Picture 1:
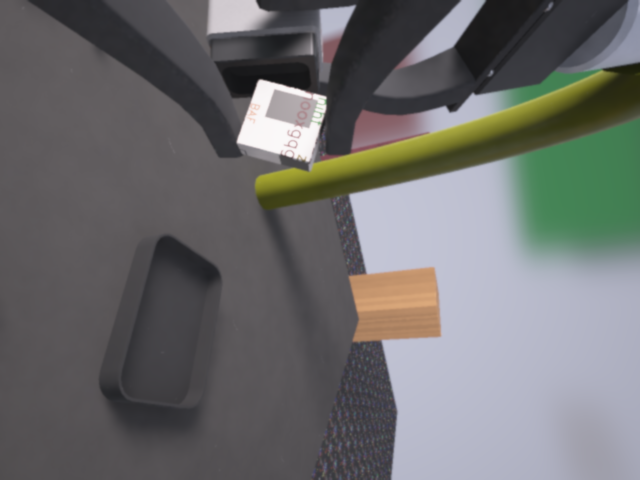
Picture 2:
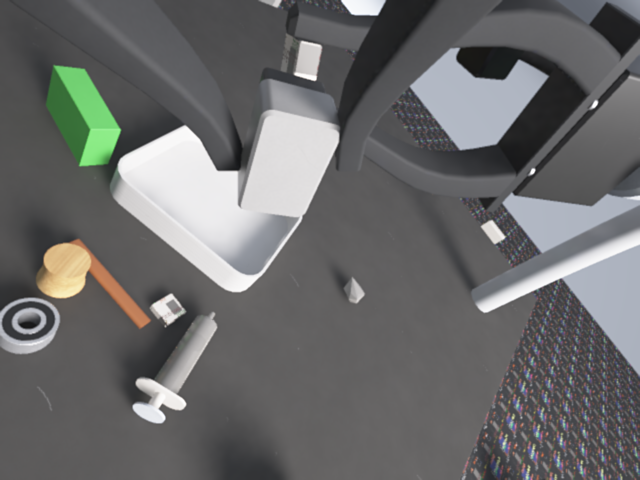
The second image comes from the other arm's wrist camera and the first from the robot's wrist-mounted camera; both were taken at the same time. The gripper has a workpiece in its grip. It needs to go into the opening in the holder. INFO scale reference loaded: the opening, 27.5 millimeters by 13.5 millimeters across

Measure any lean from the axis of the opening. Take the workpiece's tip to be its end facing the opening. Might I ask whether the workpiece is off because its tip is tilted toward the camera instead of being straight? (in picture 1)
Yes
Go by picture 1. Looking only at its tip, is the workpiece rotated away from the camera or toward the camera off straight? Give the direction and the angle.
Toward the camera, 5°
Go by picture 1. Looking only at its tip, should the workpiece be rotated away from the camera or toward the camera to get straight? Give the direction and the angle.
Away from the camera, 5°
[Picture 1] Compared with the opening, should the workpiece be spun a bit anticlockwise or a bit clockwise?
anticlockwise
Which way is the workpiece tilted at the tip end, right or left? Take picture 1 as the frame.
Right
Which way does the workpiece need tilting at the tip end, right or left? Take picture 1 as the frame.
Left
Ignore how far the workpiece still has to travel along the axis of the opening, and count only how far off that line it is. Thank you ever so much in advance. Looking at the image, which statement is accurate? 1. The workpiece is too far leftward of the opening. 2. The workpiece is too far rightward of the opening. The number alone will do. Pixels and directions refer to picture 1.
2
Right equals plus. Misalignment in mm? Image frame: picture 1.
8 mm
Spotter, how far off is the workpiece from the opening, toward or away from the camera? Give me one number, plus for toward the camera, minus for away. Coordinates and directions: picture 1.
+8 mm
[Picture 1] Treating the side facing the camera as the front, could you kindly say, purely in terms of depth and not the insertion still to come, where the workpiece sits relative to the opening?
In front of it
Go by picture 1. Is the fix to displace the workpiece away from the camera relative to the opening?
Yes
